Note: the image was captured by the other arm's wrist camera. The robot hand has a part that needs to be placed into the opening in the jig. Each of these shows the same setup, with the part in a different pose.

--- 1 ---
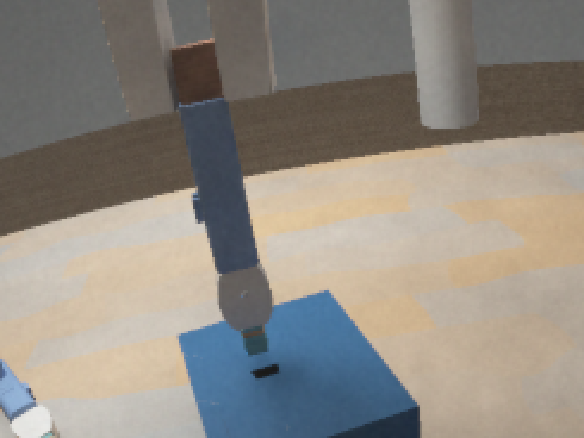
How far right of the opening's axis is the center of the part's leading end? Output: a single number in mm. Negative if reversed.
-0.8
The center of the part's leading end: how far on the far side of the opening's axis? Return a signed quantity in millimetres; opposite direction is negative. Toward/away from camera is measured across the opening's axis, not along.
4.6
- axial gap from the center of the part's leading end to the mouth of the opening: 2.9 mm

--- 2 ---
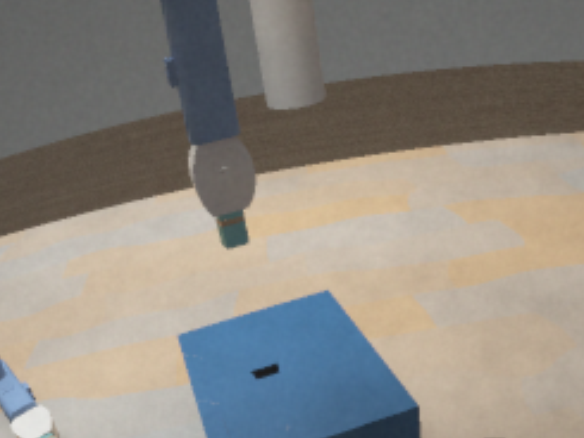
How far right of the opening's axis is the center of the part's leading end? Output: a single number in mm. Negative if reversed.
0.0
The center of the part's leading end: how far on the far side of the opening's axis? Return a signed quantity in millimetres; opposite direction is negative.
0.0
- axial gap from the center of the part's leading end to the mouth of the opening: 30.5 mm

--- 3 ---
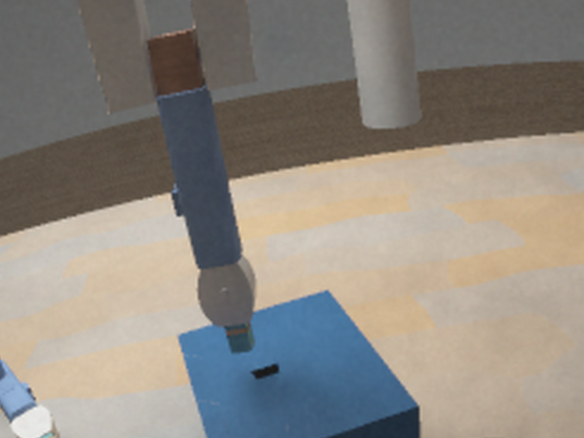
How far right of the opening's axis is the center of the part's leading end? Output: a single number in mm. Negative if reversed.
-3.8
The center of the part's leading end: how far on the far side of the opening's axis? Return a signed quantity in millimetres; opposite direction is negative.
2.0
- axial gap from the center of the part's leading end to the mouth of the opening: 5.9 mm

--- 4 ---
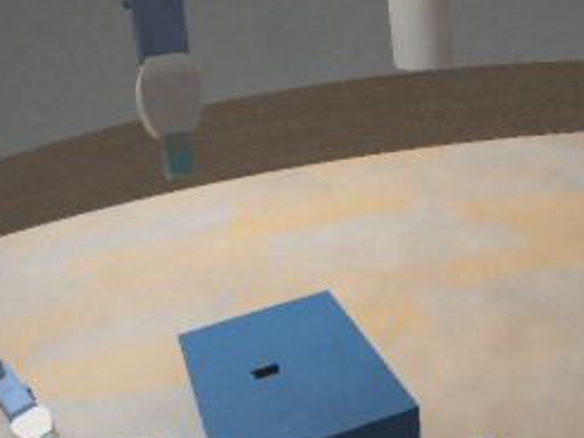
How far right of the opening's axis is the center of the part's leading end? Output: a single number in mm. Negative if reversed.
-7.1
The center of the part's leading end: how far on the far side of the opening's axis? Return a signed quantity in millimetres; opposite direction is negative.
-2.0
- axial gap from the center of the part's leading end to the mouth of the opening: 47.3 mm

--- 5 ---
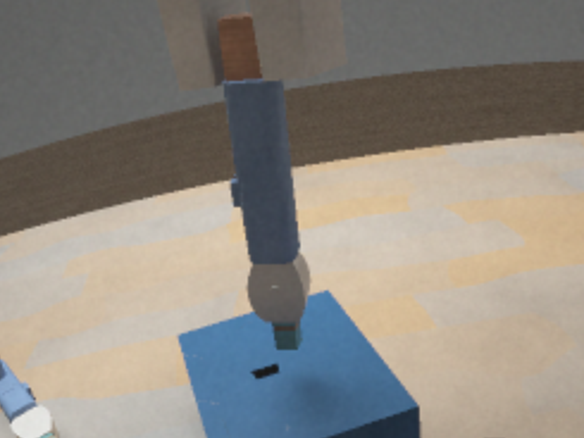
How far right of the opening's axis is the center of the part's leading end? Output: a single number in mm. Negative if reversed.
5.7
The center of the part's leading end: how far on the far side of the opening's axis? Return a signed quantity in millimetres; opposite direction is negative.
-3.1
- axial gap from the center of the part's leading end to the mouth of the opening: 7.3 mm

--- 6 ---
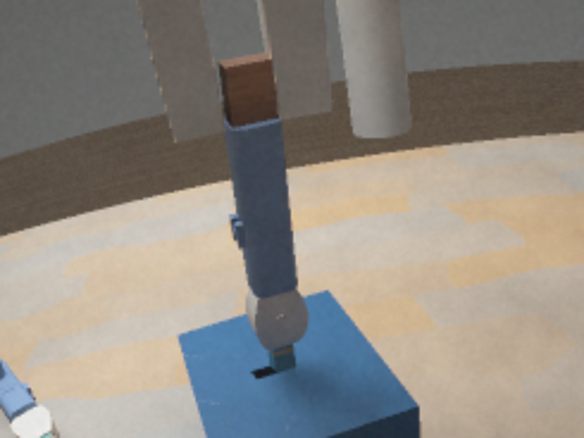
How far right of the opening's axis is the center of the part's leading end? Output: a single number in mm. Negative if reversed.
4.1
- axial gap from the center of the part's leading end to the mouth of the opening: 0.4 mm

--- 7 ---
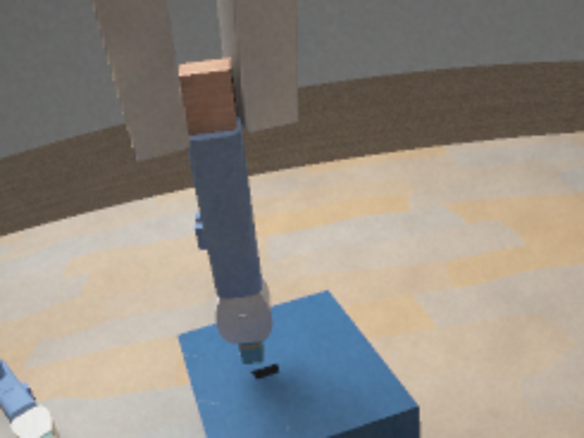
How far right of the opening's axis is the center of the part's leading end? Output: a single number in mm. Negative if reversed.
-2.1
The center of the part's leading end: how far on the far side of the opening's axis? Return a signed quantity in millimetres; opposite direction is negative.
1.9
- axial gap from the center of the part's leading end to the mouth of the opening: 2.9 mm

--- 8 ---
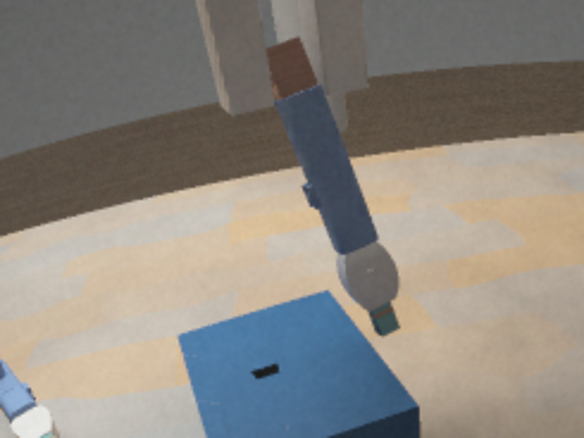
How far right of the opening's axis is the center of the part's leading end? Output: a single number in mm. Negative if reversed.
28.1
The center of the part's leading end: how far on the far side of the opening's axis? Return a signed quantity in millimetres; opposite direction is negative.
6.3
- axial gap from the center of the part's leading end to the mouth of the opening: 1.1 mm
